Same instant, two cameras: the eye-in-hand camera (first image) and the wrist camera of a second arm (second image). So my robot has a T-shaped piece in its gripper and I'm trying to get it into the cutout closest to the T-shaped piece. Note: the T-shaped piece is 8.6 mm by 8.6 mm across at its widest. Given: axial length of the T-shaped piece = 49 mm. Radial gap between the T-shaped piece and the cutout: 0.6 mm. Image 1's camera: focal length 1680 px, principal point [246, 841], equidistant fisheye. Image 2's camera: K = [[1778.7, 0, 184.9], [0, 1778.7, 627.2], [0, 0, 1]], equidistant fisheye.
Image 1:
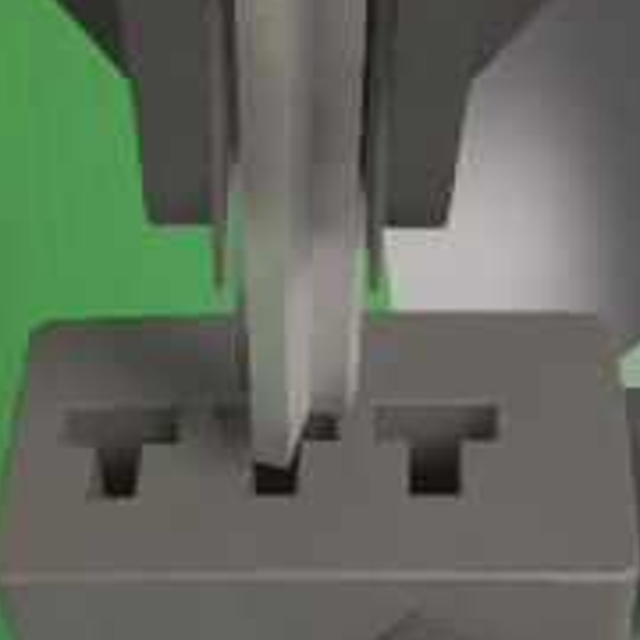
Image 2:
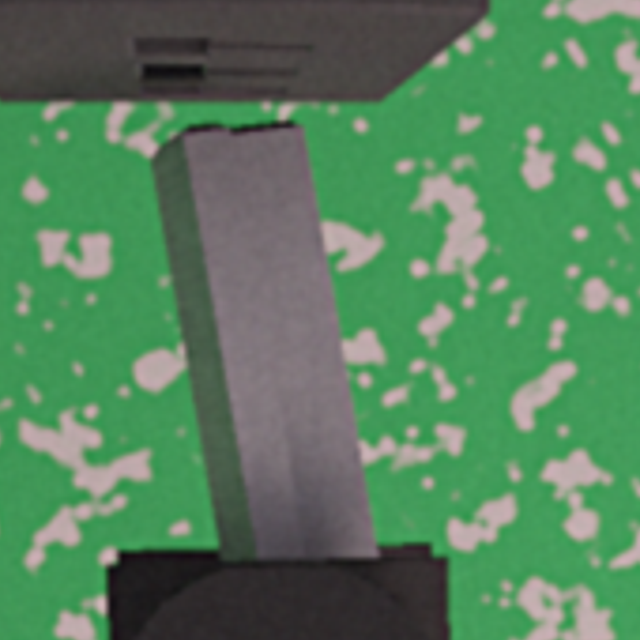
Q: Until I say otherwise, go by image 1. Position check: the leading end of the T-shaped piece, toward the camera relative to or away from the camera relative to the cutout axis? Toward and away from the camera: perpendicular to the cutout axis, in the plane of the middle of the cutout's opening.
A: Toward

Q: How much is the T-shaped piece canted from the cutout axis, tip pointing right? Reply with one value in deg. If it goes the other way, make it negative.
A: -3

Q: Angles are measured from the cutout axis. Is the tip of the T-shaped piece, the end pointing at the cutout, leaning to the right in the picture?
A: No

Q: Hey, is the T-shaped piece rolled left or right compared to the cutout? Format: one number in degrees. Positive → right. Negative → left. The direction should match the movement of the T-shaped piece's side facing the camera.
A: -15

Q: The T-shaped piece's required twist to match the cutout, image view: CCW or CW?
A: CCW

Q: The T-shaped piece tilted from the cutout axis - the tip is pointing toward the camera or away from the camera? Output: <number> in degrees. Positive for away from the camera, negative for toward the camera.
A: 10

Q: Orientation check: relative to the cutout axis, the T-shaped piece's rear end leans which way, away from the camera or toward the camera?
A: Toward

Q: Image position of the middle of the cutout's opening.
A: [273, 447]

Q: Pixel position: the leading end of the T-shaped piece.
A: [286, 423]

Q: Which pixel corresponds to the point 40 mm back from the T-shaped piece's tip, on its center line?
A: [284, 52]

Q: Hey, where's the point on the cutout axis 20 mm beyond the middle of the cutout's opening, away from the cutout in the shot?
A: [253, 258]

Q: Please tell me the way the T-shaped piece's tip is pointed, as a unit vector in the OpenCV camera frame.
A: [0.02, 0.31, 0.95]

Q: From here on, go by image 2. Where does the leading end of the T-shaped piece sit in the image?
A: [230, 128]

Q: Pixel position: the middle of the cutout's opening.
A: [216, 72]

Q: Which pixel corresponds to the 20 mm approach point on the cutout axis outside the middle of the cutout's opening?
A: [216, 388]

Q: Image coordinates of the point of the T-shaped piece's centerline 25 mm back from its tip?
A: [300, 524]

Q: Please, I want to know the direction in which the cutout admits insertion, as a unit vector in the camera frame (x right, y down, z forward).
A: [0.00, -0.98, -0.20]

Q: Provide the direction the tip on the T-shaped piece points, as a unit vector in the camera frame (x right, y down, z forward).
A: [-0.17, -0.98, -0.13]

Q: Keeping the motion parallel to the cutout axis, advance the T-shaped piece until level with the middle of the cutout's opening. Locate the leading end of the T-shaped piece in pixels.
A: [230, 70]

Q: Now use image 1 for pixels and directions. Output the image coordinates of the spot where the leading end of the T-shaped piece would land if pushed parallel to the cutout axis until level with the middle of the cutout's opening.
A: [289, 454]
